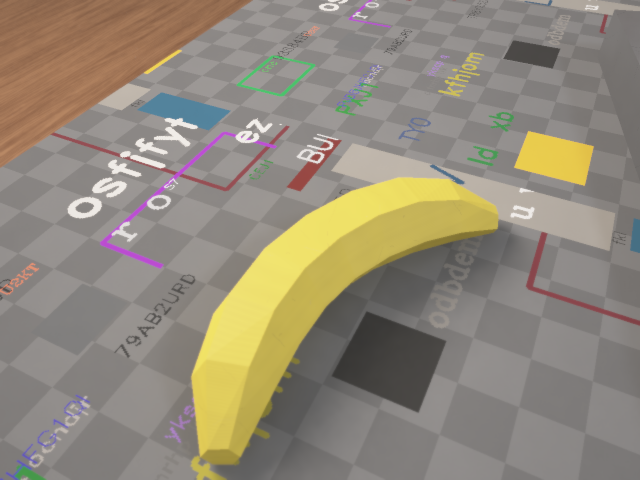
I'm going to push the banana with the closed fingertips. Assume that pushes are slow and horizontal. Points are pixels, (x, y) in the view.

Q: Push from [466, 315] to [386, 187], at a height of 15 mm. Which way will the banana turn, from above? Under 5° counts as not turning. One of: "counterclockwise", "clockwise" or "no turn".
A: counterclockwise
